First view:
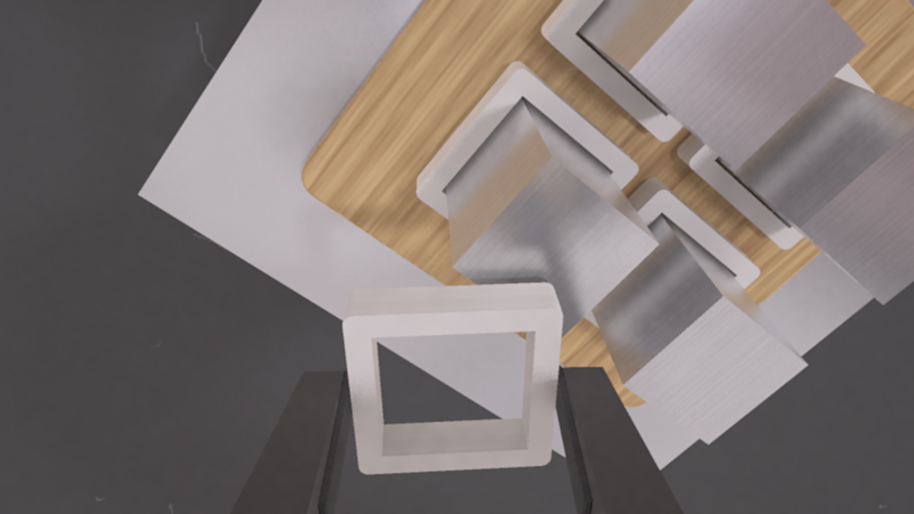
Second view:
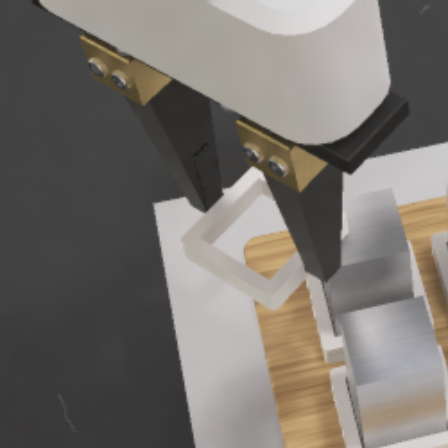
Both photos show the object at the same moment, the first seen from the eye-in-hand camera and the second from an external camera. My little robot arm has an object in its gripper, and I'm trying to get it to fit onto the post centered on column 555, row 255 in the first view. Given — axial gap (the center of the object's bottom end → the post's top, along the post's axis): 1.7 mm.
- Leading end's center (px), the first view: [452, 367]
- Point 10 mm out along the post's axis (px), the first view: [567, 286]
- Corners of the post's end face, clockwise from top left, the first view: [552, 157], [659, 244], [558, 341], [452, 267]
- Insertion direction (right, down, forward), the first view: [-0.05, -0.47, 0.88]
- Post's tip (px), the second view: [360, 227]
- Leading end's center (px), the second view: [267, 243]
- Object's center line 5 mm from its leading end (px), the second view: [265, 233]
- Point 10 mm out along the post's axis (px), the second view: [357, 206]
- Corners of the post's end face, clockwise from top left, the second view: [311, 204], [391, 187], [410, 250], [327, 269]
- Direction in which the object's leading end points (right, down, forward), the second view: [-0.03, 0.63, 0.78]
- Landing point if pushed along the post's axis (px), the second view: [268, 247]
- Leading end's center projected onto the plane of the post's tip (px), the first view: [451, 360]

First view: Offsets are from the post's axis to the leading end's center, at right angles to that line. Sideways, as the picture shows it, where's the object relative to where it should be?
Too far left

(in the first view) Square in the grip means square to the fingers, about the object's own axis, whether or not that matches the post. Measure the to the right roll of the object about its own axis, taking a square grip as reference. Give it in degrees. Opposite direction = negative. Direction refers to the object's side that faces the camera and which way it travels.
0.0

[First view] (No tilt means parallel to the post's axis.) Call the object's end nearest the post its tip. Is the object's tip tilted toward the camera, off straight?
Yes.

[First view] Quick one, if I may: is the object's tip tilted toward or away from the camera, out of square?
Toward

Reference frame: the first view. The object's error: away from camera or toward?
Away from the camera.

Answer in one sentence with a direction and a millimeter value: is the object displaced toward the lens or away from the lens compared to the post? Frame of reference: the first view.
It is displaced 16.9 mm away from the lens.

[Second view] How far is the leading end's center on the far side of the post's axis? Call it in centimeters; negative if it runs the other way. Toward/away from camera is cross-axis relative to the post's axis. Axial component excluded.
-0.17

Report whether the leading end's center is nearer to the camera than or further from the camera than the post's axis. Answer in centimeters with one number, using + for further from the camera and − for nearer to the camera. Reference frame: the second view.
-0.17
